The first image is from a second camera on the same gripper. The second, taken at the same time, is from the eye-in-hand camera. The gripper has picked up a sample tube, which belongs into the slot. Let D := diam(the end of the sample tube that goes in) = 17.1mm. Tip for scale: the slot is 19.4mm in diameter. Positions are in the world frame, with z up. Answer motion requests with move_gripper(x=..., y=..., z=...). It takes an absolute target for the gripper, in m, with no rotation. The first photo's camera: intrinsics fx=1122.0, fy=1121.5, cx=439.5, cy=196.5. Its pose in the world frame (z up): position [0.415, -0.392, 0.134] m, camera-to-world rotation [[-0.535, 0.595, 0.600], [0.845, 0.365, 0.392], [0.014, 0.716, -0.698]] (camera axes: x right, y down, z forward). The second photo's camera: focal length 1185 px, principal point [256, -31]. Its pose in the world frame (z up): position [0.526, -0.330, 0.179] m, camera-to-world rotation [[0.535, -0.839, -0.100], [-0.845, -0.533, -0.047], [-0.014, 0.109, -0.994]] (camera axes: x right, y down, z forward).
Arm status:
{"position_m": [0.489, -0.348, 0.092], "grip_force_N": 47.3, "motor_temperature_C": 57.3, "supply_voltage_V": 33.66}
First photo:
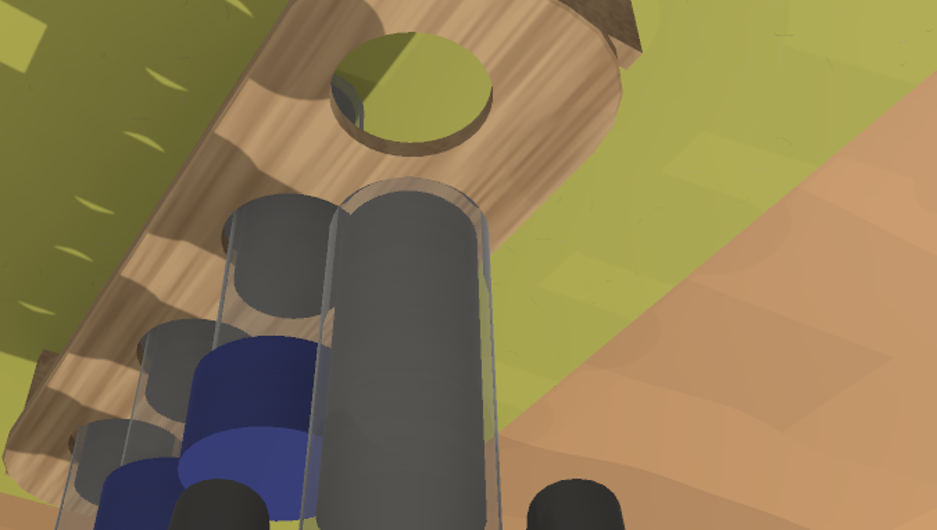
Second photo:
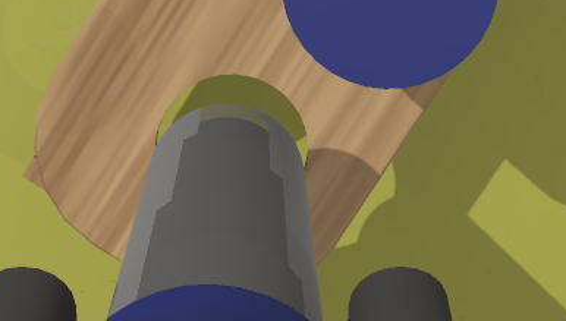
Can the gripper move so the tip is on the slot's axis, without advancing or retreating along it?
move_gripper(x=0.487, y=-0.349, z=0.092)
